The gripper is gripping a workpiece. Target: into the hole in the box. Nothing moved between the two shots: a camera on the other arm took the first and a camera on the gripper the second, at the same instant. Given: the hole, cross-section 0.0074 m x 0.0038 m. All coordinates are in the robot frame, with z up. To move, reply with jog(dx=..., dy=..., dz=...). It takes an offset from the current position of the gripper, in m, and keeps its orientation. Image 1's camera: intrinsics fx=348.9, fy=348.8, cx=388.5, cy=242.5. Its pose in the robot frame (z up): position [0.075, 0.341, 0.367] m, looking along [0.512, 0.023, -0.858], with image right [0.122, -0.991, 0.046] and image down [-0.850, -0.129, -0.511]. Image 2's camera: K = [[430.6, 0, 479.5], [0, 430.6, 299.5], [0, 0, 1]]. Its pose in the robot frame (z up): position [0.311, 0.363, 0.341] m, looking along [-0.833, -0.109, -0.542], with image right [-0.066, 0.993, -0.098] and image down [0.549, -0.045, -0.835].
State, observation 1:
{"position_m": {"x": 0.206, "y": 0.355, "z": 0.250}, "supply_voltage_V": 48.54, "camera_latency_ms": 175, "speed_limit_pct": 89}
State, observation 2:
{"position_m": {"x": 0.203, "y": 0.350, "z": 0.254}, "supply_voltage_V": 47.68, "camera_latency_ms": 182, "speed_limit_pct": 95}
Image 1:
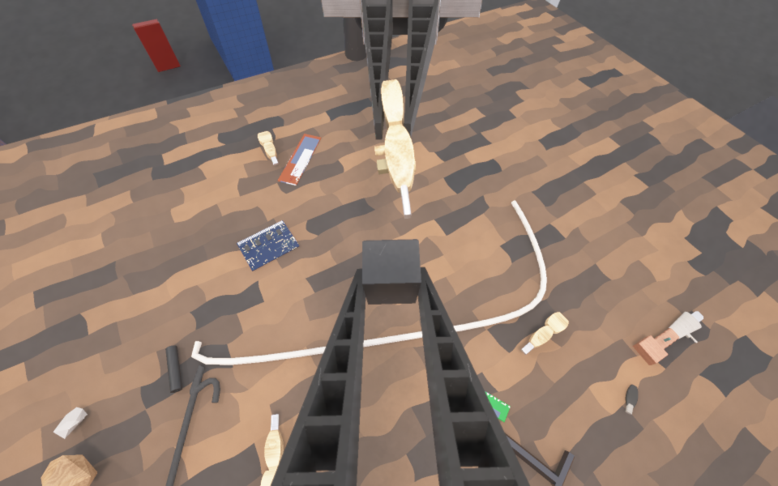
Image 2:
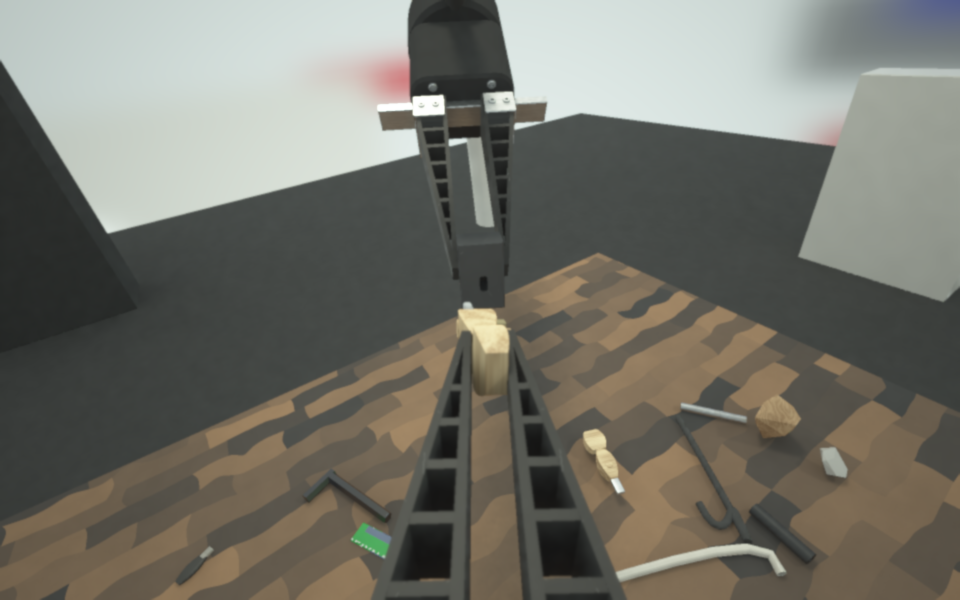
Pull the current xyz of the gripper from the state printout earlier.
{"x": 0.203, "y": 0.350, "z": 0.254}

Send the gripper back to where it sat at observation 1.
jog(dx=0.003, dy=0.005, dz=-0.004)

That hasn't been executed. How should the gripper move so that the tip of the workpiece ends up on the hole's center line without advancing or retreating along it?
jog(dx=-0.002, dy=0.009, dz=0.002)

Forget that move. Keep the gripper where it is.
jog(dx=0.000, dy=0.000, dz=0.000)
